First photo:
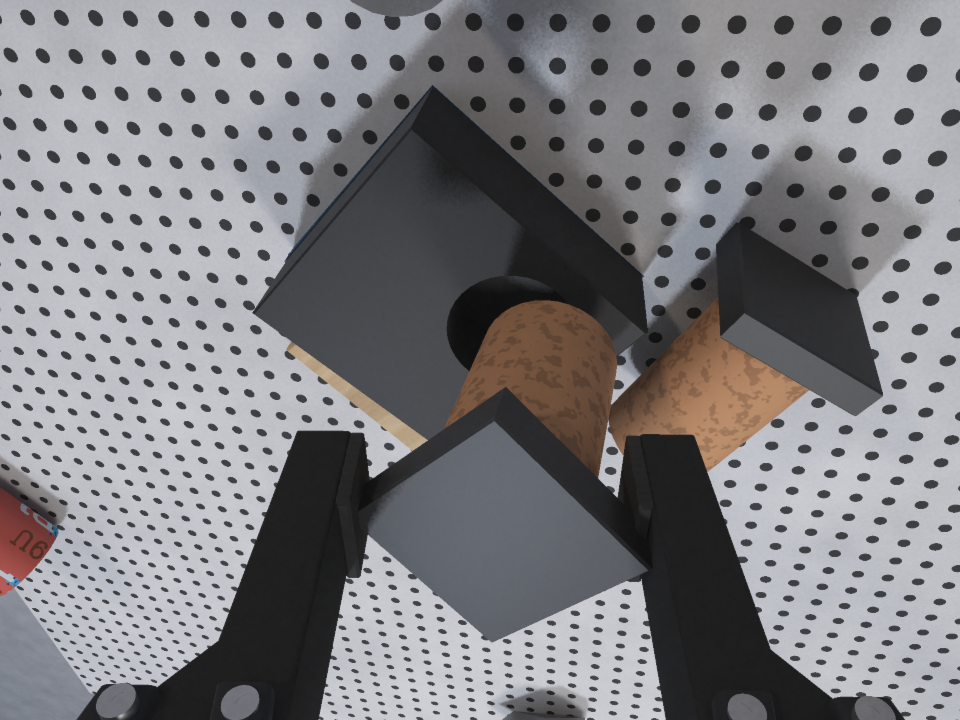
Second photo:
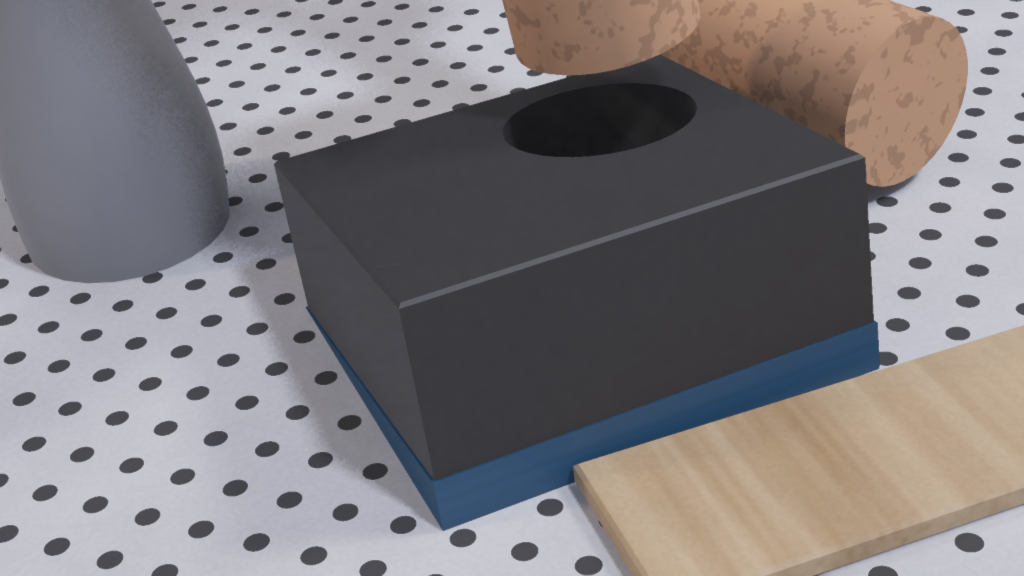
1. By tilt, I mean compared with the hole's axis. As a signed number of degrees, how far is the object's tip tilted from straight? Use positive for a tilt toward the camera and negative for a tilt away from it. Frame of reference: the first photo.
-2°
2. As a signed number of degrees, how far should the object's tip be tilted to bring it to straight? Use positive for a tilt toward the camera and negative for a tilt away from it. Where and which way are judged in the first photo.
+2°
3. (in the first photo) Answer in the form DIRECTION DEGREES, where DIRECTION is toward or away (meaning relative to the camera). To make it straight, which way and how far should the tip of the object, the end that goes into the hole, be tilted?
toward 2
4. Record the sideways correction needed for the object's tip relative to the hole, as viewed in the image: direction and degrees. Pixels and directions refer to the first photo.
Left, 7°
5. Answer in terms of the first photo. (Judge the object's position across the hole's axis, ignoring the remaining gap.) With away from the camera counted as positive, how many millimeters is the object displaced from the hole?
-1 mm
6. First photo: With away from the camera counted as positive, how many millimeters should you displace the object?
1 mm
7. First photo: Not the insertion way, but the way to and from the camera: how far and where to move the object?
1 mm farther from the camera
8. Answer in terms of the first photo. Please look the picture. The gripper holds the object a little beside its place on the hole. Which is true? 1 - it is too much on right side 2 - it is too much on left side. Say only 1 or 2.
1
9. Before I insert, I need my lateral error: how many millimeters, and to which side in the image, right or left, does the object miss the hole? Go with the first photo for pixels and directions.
9 mm, right
